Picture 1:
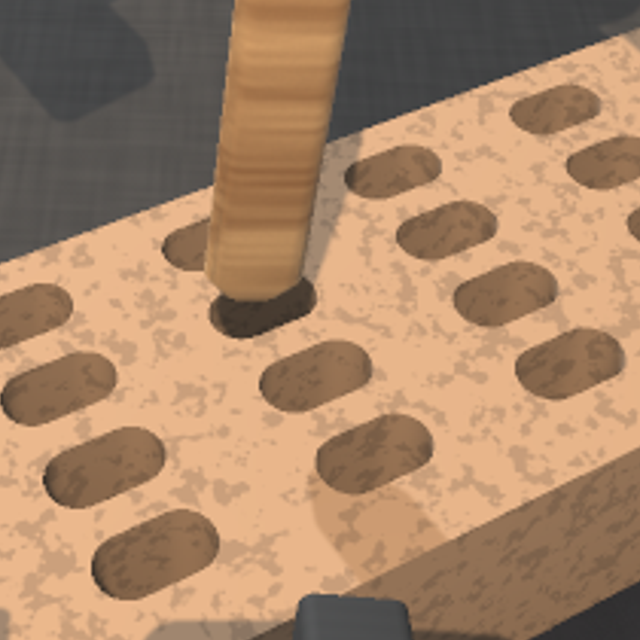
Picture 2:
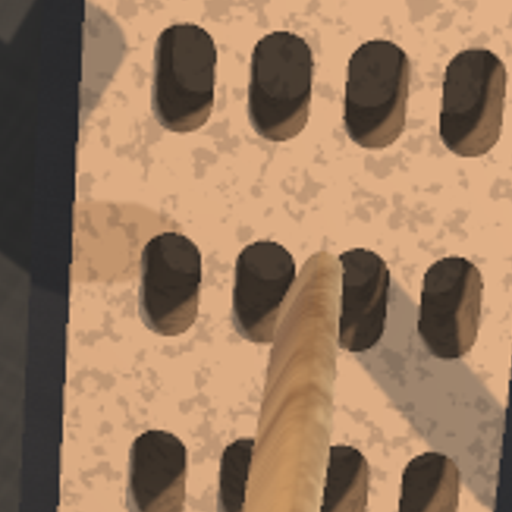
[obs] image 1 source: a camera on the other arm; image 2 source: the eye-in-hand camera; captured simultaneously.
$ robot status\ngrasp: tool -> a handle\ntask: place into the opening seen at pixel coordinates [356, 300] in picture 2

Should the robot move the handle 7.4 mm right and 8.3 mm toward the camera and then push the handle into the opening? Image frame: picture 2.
No. That move goes the wrong way. Tilt the handle's rear end 3° toward the camera, pivoting on its leading end. Roll it 24° counterclockwise, as seen from its rear end. Shift the handle 7.4 mm right and 8.3 mm away from the camera. Then guide it straight in.
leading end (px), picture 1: (250, 289)
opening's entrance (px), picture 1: (263, 304)
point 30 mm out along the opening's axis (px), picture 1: (271, 167)
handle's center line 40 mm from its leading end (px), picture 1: (281, 81)
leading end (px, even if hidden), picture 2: (311, 282)
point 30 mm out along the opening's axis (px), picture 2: (360, 365)
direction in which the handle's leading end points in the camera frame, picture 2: [0.04, -0.27, 0.96]
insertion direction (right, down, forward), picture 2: [0.00, -0.22, 0.98]
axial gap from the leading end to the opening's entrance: 15.4 mm
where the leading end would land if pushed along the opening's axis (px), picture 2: (312, 253)
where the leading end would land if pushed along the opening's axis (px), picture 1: (247, 357)
